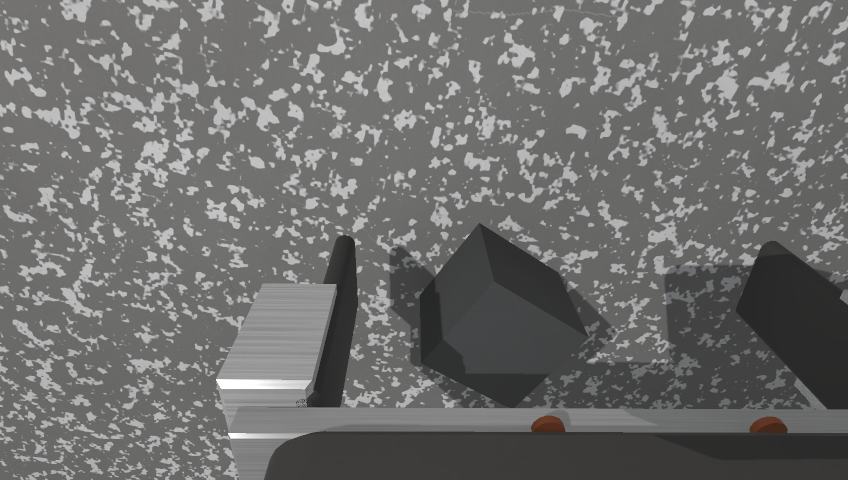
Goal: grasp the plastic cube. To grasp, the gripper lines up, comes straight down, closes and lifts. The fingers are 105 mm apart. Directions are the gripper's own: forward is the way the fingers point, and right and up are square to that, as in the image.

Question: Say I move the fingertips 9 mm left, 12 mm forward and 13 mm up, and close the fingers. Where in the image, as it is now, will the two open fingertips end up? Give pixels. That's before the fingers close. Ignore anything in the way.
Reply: (327, 209) and (703, 215)

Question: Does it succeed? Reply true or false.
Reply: false
